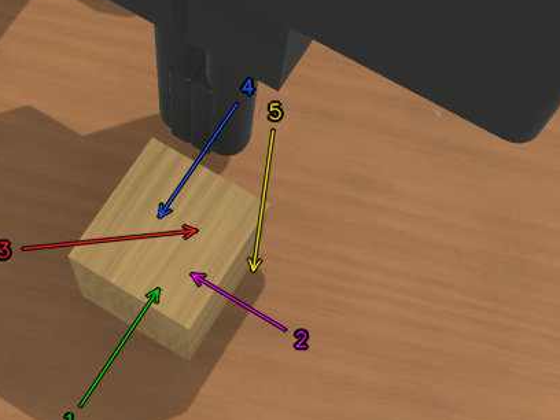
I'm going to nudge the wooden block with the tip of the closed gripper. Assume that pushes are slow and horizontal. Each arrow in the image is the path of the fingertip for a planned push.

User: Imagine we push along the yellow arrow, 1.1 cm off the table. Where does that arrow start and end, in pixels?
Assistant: From [273, 130] to [253, 270]

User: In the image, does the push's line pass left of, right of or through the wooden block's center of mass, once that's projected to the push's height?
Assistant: Right of it

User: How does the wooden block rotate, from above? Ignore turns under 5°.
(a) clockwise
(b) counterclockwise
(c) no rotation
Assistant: a
